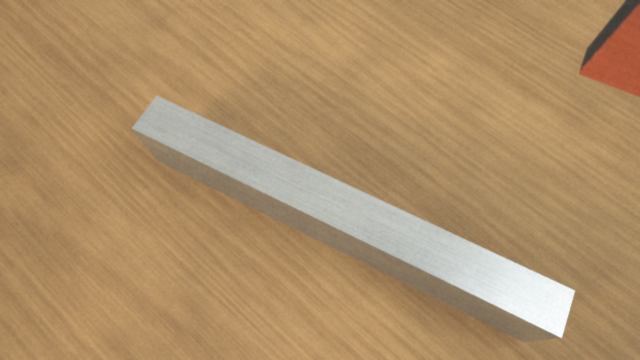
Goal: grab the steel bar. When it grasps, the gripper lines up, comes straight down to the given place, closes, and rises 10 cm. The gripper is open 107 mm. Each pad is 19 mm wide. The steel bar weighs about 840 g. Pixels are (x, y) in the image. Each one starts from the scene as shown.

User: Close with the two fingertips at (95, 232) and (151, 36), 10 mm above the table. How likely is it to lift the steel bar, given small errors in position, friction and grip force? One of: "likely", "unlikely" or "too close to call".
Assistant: unlikely

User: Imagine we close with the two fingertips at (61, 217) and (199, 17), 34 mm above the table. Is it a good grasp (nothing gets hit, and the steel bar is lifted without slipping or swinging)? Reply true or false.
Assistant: false

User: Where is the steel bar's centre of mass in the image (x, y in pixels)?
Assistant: (336, 216)

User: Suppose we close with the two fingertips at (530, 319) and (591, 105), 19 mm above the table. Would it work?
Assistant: No

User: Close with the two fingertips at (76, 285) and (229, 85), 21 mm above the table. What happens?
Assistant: It swings in the fingers, since they grip too far from its center of mass.

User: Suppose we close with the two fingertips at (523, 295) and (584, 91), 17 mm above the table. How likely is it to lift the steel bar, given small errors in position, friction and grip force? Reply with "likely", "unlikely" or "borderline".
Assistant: unlikely

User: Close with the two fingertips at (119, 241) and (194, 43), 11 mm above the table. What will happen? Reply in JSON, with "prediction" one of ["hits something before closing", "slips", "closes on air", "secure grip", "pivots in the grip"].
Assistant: {"prediction": "pivots in the grip"}
